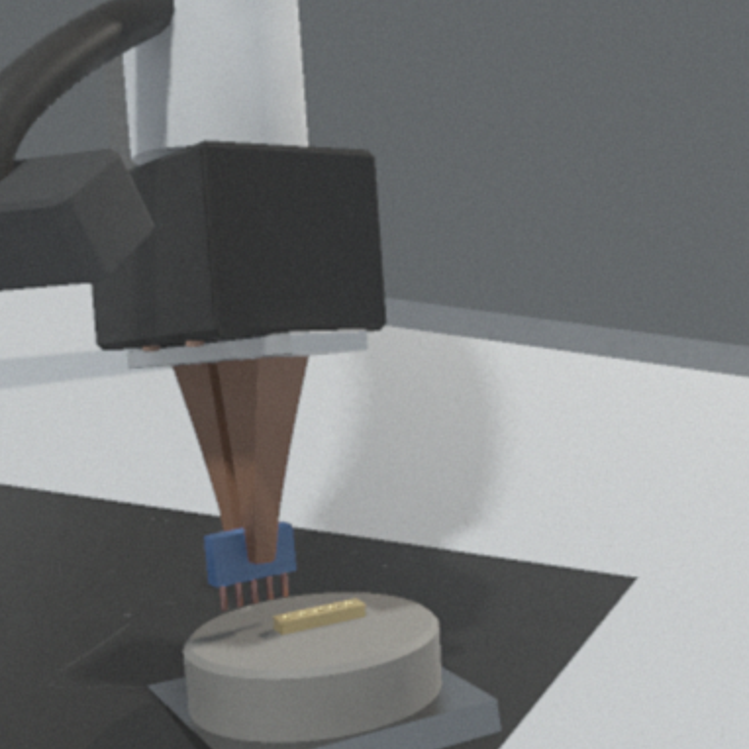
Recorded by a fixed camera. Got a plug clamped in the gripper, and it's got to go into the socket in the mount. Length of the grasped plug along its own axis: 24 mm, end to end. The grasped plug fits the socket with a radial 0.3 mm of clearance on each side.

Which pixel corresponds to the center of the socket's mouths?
(319, 610)
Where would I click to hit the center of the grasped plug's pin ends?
(255, 602)
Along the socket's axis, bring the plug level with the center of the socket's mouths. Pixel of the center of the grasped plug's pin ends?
(256, 610)
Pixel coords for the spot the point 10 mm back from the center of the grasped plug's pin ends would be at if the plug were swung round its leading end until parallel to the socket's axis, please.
(252, 572)
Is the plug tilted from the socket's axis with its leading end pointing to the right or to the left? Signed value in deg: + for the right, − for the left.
0
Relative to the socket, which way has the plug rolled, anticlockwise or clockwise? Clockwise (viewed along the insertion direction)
Anticlockwise
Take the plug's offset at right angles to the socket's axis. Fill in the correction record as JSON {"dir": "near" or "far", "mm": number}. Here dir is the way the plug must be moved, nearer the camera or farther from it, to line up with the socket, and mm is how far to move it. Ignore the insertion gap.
{"dir": "near", "mm": 7}
